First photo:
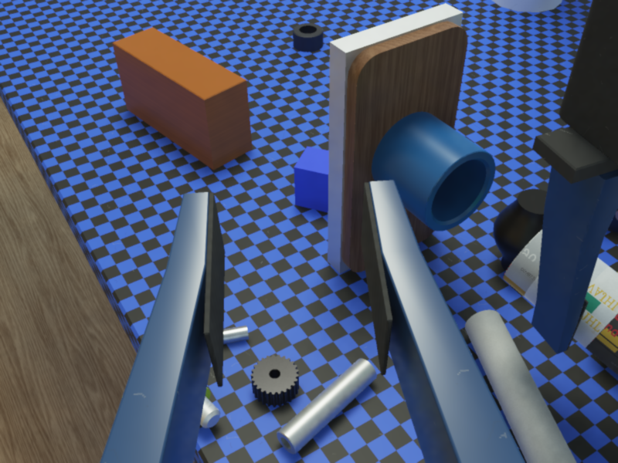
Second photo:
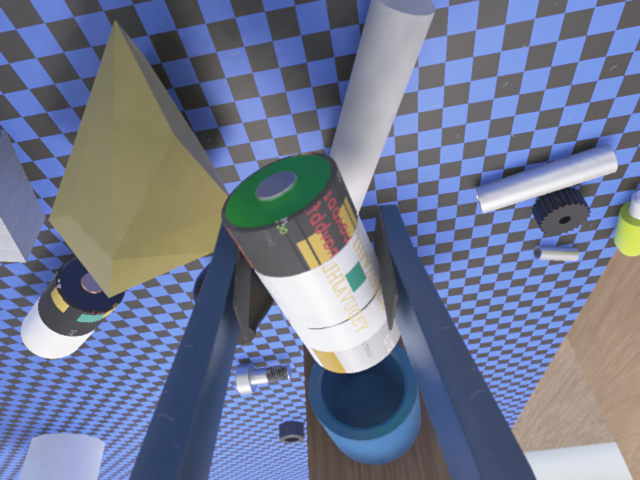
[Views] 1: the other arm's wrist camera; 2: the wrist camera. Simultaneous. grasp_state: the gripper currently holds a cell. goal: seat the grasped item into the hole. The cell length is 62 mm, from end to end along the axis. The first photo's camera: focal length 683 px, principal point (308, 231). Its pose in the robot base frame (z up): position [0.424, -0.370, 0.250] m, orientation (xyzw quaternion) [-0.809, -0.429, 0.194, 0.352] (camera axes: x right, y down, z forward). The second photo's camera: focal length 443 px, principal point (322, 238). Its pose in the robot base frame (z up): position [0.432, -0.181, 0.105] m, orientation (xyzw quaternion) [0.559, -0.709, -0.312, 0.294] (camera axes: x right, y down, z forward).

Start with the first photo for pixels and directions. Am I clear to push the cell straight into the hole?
Not yet. Tilt the cell's back end 16° toward the viewer, pivoting on its tip. Shift the cell 3.0 mm toward the top of the picture and 2.8 mm away from the viewer. Then slide it straight in.

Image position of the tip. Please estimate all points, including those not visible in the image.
(527, 251)

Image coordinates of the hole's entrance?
(461, 192)

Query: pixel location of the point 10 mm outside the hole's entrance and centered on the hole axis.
(475, 203)

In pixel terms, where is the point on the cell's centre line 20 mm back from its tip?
(564, 280)

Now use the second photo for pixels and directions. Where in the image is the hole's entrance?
(361, 382)

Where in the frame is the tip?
(354, 330)

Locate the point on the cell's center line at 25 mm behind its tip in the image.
(327, 281)

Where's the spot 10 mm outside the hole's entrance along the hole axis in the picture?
(358, 373)

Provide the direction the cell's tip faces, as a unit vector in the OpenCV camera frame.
[0.37, 0.72, 0.58]

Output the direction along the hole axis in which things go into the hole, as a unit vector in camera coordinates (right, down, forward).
[0.20, 0.61, 0.77]

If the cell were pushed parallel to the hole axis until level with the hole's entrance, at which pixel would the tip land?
(371, 381)

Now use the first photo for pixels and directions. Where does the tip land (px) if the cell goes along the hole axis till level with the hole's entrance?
(455, 195)
